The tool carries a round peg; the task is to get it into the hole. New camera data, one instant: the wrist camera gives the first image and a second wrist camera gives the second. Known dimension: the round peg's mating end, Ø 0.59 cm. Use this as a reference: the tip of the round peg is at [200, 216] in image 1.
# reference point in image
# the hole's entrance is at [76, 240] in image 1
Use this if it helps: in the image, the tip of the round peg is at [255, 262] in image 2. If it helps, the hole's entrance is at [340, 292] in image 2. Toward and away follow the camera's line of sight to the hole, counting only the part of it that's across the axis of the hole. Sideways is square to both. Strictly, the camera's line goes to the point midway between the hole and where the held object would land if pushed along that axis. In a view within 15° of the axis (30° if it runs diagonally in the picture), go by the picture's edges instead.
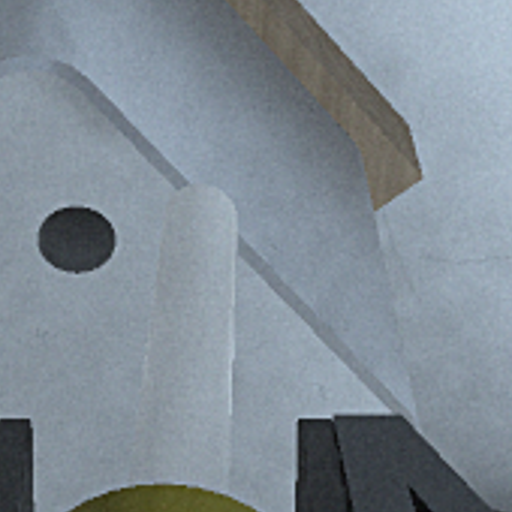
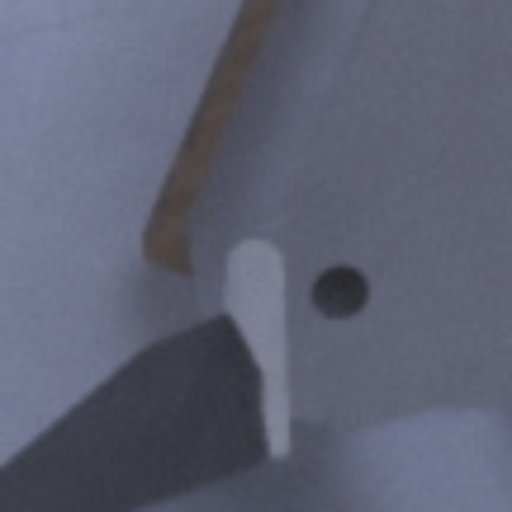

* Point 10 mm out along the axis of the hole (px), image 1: [70, 309]
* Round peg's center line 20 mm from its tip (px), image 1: [191, 332]
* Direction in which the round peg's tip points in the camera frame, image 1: [0.05, -0.21, 0.98]
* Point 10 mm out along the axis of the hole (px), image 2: [357, 326]
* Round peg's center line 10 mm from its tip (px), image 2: [254, 307]
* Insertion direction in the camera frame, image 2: [-0.12, -0.17, 0.98]
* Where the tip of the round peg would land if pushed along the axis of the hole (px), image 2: [248, 243]
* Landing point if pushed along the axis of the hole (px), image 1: [198, 175]

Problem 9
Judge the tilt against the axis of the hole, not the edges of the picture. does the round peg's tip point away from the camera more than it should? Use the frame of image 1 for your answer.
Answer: yes

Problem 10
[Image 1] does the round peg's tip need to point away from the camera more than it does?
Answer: no

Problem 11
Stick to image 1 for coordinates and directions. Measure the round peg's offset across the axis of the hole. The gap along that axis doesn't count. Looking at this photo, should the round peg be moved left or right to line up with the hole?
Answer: It should be moved left.

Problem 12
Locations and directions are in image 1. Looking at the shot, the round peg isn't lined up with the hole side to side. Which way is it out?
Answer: Right

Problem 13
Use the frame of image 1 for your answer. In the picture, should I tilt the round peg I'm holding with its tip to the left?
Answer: Yes

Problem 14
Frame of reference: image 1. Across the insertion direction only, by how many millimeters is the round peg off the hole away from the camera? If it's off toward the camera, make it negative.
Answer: -7 mm

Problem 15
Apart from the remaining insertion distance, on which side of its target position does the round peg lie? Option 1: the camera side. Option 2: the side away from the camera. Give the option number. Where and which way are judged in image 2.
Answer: 1

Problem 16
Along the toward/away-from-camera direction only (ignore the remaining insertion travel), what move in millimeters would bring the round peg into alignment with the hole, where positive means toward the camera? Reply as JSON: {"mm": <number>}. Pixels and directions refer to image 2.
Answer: {"mm": -10}
